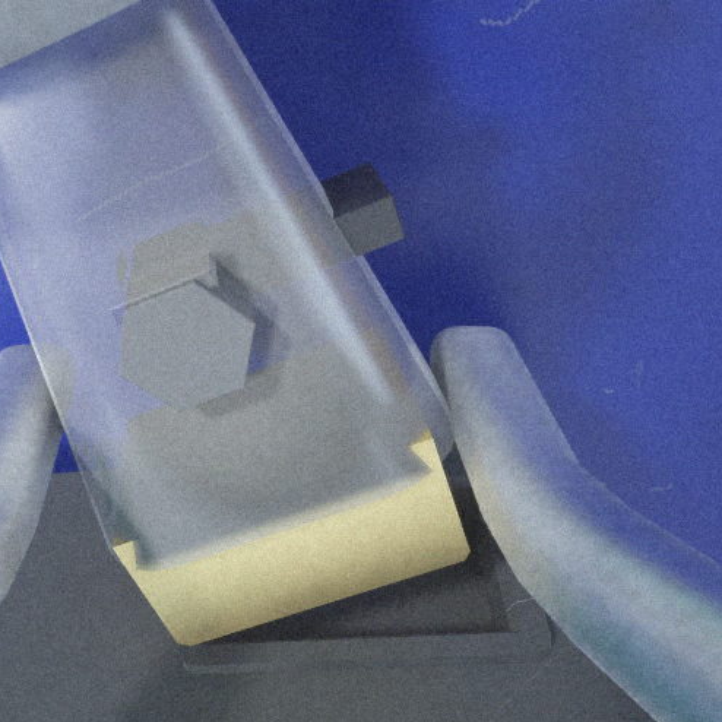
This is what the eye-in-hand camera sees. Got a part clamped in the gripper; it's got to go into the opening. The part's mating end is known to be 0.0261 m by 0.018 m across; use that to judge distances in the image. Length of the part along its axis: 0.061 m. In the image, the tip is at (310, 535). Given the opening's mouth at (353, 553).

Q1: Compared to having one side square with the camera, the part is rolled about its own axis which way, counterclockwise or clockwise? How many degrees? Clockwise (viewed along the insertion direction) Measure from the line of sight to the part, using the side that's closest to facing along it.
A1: 11° clockwise
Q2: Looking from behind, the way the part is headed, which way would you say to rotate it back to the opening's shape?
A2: Clockwise.
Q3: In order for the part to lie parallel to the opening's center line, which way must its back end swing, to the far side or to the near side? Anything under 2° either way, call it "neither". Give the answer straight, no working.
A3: neither
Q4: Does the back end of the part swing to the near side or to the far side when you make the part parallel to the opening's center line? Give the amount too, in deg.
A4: 1° to the near side
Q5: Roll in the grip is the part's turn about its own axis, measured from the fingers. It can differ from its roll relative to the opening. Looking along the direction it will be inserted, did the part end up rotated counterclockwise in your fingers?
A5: Yes
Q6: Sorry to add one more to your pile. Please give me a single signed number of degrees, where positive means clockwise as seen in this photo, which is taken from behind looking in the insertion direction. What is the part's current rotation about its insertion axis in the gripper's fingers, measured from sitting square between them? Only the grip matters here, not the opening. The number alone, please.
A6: -3
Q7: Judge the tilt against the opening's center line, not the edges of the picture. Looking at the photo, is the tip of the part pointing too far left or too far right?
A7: It's pointing too far right.
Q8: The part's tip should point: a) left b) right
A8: a
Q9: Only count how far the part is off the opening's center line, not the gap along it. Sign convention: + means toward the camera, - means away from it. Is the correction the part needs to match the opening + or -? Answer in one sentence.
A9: The correction is -.
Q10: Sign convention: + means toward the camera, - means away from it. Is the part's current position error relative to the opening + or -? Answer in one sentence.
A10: The error is +.
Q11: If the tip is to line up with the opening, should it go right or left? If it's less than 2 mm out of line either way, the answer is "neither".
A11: Right
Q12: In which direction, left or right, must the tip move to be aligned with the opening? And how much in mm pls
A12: 4 mm right
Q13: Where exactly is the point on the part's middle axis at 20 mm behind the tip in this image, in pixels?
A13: (230, 369)
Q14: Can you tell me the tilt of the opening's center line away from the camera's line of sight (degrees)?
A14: 43
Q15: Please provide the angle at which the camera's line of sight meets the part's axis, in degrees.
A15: 47
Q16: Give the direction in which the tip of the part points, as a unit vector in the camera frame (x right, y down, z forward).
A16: [0.38, 0.77, 0.52]
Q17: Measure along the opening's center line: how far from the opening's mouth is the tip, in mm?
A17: 5 mm
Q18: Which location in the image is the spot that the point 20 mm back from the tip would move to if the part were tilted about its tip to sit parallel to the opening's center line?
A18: (277, 360)
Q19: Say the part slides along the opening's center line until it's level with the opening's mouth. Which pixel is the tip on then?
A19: (317, 574)
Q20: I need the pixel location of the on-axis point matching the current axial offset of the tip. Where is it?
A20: (347, 514)
